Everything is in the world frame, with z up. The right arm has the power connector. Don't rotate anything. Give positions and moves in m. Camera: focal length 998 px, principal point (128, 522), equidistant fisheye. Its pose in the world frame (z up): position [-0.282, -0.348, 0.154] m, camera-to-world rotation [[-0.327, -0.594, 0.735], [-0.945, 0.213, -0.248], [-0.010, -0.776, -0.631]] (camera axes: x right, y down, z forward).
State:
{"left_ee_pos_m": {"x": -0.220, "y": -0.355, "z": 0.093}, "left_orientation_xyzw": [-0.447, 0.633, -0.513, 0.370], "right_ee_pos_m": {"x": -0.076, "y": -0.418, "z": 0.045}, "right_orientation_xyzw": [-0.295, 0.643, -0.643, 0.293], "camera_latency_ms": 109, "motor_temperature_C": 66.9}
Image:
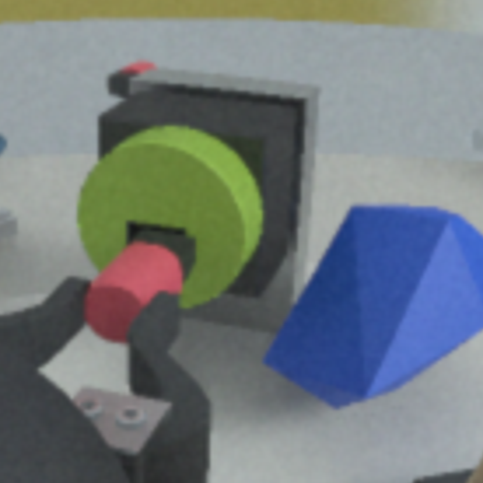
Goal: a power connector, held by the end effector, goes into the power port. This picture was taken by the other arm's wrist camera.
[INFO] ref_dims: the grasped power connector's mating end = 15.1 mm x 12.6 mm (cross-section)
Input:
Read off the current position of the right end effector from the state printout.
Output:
{"x": -0.076, "y": -0.418, "z": 0.045}
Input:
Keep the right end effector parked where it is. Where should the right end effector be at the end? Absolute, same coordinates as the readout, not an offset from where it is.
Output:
{"x": -0.076, "y": -0.418, "z": 0.045}
